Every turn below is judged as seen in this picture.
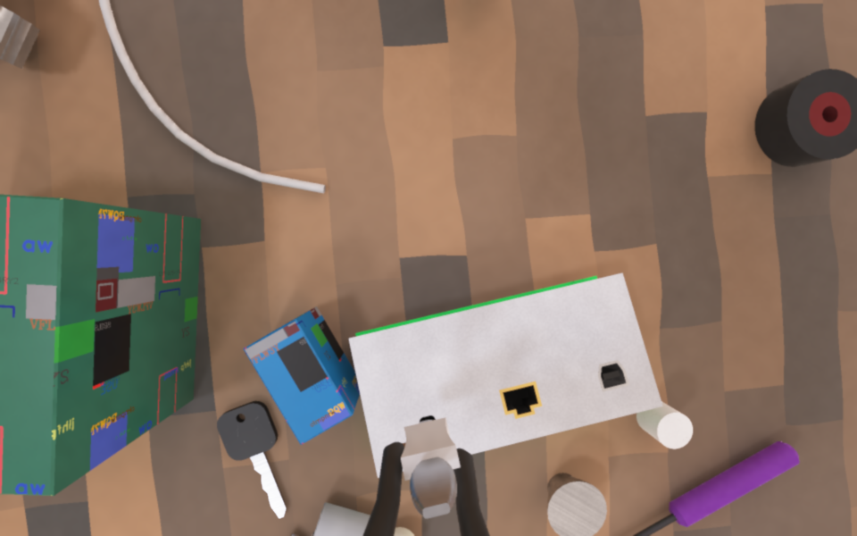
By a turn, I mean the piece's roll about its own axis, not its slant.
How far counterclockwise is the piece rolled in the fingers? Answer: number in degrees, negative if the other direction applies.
+18.4
